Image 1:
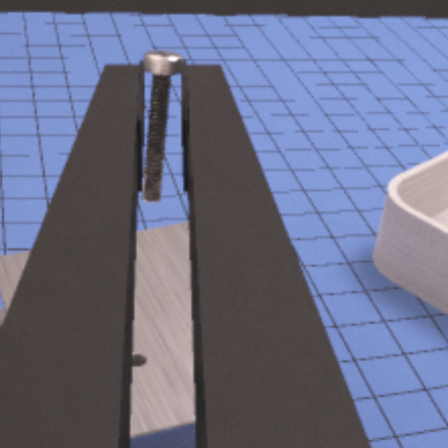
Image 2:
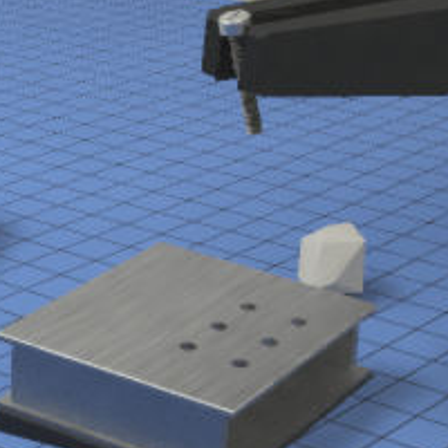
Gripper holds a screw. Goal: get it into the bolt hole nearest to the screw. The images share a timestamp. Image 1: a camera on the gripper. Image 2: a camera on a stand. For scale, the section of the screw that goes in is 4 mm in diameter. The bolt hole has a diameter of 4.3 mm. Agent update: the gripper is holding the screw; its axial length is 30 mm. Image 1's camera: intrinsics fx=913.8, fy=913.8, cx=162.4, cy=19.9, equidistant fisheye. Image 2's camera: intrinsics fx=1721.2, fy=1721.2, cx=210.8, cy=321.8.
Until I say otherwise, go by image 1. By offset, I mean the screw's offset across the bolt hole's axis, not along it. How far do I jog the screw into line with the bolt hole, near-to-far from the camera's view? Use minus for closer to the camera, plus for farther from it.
+1.1 mm
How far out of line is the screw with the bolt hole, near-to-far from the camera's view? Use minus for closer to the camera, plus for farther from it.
-1.1 mm
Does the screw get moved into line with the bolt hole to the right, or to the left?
left
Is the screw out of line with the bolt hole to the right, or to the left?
right
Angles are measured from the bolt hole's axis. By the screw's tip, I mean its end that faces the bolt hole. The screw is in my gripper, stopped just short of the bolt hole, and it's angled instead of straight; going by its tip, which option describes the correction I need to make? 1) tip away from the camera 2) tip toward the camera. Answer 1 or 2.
1
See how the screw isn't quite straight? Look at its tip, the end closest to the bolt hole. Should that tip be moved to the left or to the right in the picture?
Right
